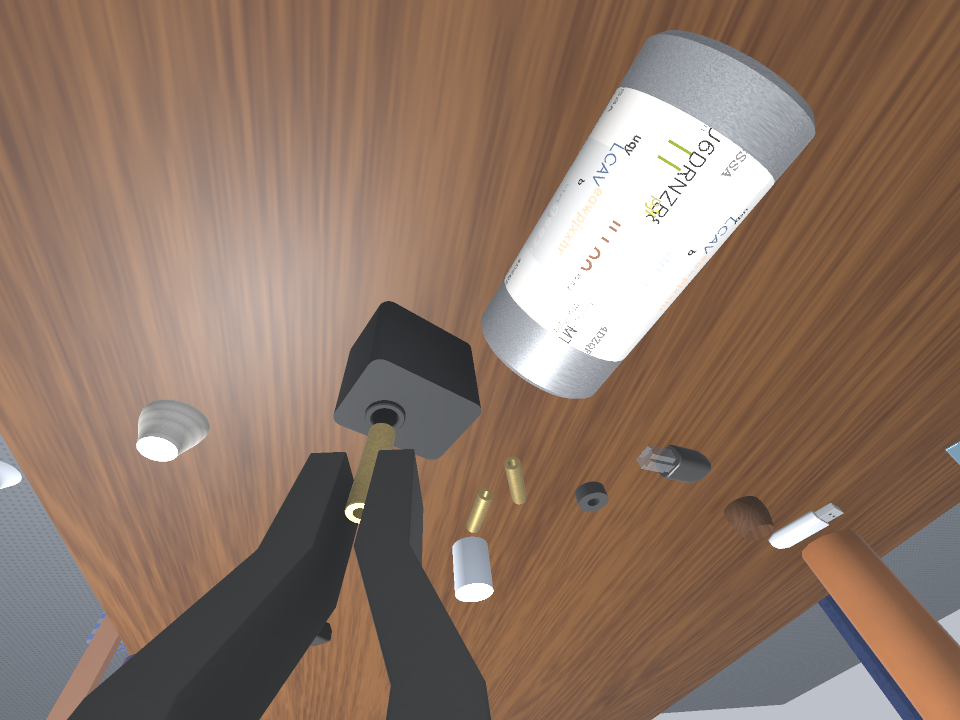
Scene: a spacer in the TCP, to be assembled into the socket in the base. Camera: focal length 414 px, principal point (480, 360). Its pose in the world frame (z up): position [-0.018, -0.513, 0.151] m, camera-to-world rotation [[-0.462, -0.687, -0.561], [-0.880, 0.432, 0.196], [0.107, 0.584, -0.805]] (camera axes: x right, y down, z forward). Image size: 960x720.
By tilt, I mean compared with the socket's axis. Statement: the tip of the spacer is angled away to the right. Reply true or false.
true
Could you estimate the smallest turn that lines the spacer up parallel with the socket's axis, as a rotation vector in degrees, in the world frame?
[2, -7, 0]
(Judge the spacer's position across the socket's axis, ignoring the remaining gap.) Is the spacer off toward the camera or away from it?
toward
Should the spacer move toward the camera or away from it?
away
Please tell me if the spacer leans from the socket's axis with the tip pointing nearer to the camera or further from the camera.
further
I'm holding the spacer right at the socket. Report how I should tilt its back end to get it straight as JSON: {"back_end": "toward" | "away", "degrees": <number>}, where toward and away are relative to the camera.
{"back_end": "away", "degrees": 3.8}
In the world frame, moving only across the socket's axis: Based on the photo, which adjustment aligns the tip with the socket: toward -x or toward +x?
-x
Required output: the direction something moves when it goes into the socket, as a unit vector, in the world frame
[0.00, 0.00, -1.00]
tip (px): (382, 433)
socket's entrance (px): (385, 419)
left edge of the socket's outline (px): (371, 417)
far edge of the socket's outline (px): (383, 428)
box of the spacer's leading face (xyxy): [369, 422, 395, 442]
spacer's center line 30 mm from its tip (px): (361, 511)
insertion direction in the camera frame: [-0.11, -0.58, 0.80]
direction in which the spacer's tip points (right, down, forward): [-0.02, -0.52, 0.86]
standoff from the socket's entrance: 8 mm
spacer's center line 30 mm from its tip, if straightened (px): (372, 517)
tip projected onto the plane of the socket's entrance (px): (384, 416)
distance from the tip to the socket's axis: 1 mm
